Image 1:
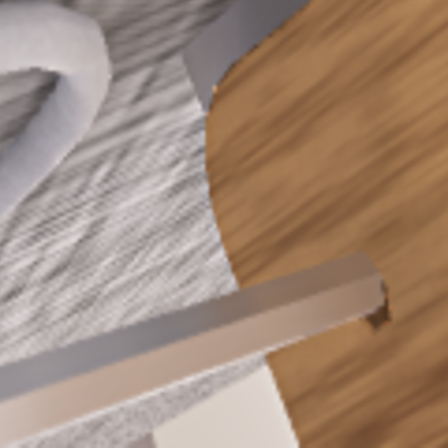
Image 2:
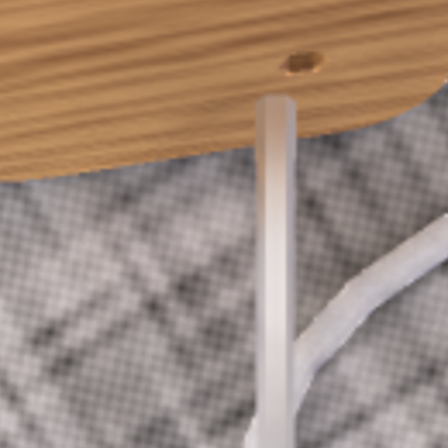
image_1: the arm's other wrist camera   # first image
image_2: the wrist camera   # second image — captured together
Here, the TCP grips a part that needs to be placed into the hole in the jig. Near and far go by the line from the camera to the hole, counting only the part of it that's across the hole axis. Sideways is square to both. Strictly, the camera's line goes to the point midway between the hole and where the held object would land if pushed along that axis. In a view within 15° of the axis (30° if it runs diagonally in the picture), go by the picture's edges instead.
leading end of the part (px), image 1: (366, 281)
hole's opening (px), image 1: (366, 294)
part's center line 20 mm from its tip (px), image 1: (222, 331)
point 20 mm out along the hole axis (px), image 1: (209, 378)
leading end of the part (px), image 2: (275, 98)
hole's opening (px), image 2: (303, 64)
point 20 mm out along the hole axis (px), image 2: (332, 277)
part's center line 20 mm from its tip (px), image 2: (275, 313)
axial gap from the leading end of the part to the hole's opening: 2.5 mm
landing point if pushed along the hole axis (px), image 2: (271, 71)
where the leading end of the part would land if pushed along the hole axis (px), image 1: (384, 272)
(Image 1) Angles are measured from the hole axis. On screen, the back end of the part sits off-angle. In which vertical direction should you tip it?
Down
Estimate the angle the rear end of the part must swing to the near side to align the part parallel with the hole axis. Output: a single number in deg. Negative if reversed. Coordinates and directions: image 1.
-8.3
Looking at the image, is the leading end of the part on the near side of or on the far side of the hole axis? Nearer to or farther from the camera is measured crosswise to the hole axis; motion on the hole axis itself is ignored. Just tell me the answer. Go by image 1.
near side
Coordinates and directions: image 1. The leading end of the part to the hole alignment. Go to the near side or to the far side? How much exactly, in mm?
far side, 3.0 mm
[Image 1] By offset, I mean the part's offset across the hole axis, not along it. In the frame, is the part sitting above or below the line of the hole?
Above
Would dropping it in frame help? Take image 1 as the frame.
Yes
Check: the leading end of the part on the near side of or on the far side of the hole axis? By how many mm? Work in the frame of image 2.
far side, 0.3 mm
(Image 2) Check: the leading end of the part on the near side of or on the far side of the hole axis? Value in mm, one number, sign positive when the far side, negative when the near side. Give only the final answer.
0.3
